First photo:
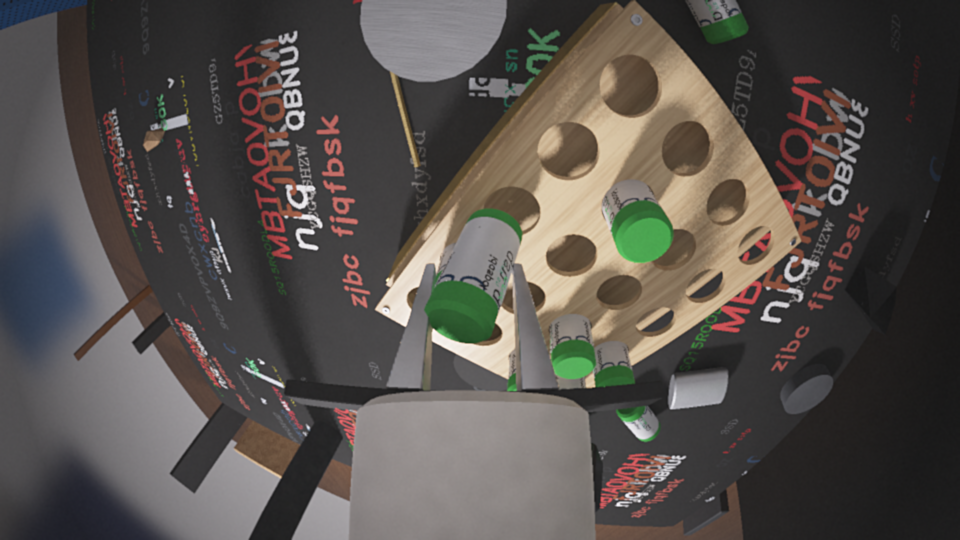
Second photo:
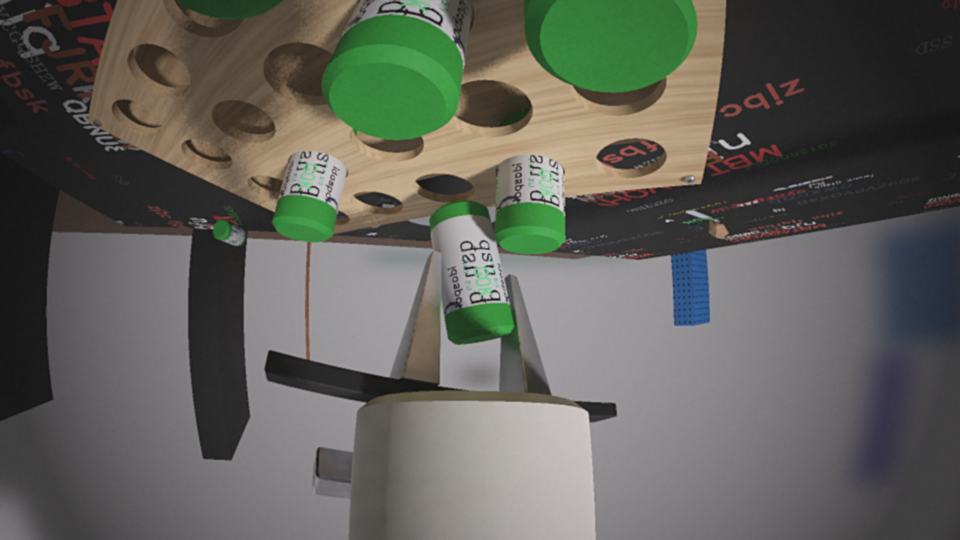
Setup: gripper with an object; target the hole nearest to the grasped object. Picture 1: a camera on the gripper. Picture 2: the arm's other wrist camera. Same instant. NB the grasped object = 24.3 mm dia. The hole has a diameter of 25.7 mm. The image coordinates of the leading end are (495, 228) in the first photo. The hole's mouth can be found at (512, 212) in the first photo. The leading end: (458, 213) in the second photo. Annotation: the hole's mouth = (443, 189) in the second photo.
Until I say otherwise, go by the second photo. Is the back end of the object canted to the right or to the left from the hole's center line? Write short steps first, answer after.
Leading end at (458, 213)
50 mm back along its center line: (481, 336)
If it were straight, that would be at (448, 338)
The difference has a component of 32.5 px to the right
At about 2.74 px/mm, that's 32.5 / 2.74 = 11.9 mm
Its back end leans asin(11.9 / 50) = 14° that way, so its leading end points to the left
Answer: Right

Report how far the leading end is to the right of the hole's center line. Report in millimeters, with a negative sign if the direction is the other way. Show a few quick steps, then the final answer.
Leading end at (458, 213), hole at (443, 189)
Gap along the axis ≈ 10.3 mm
Pushed straight in, it lands at (460, 190)
Its miss has a component of 16.8 px to the right
Scale that way ≈ 2.41 px/mm
Offset = 16.8 / 2.41 = 7.0 mm
Answer: 7.0

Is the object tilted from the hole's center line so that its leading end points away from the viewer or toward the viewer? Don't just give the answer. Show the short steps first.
If it were straight, the object would be seen about 66° from end-on
It's seen about 62° from end-on
Its back end leans 66 - 62 = 4° toward the viewer, so its leading end points away from the viewer
Answer: Away
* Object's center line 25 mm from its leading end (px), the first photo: (478, 271)
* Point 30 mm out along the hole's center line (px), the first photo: (509, 252)
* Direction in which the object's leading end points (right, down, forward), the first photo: [0.29, -0.72, 0.63]
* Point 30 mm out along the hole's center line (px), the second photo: (436, 258)
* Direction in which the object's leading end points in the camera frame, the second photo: [-0.19, -0.93, 0.30]
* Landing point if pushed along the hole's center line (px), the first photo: (497, 216)
